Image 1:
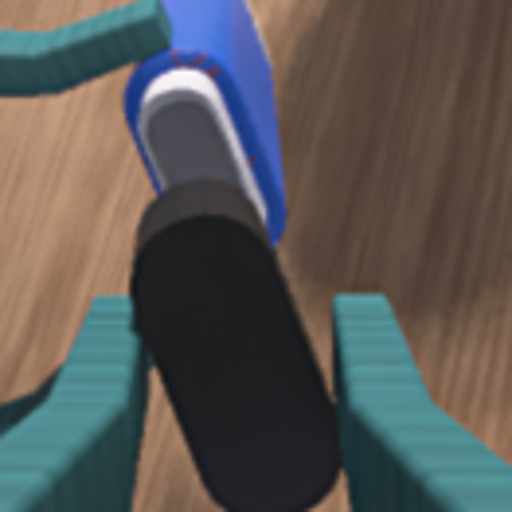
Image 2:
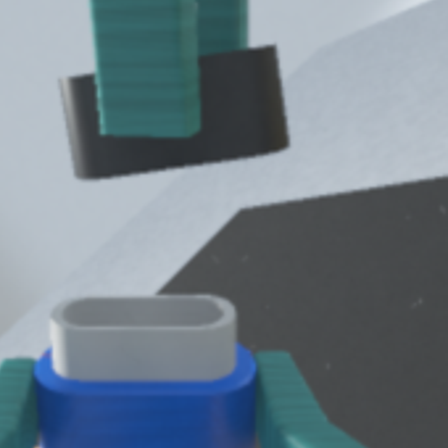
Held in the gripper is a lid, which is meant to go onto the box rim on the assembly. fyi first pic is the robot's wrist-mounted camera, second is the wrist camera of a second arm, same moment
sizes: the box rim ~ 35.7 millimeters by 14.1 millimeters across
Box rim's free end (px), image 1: (203, 184)
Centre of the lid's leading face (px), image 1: (229, 313)
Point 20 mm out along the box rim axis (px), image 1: (198, 237)
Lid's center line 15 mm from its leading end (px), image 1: (235, 356)
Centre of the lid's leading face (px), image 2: (181, 161)
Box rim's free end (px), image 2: (142, 311)
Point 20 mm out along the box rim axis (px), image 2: (138, 213)
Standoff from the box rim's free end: 29.4 mm
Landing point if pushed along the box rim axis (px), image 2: (184, 306)
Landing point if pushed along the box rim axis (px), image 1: (231, 223)
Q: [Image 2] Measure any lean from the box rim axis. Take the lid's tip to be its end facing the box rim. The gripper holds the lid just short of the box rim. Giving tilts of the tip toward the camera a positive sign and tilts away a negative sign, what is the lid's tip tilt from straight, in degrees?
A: +6.5°
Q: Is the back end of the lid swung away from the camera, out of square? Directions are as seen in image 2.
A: Yes
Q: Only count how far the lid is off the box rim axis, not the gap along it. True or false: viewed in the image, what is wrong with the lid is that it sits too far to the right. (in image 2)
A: True
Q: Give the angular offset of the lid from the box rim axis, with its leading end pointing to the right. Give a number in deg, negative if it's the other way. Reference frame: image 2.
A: 7.0
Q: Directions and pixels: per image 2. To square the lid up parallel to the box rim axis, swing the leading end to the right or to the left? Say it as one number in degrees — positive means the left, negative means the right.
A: 7.0
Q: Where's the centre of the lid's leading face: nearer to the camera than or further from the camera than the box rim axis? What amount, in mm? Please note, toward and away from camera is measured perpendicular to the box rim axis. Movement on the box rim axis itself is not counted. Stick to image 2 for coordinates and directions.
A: Further, 1.7 mm
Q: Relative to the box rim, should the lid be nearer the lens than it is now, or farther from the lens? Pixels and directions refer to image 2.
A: Nearer
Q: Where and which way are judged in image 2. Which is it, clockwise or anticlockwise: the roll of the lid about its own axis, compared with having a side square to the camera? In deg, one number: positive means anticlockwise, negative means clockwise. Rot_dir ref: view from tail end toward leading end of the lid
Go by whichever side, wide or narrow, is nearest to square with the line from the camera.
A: -1.1
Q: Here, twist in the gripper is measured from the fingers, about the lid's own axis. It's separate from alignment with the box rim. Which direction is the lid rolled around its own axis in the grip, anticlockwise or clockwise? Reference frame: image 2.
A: Anticlockwise
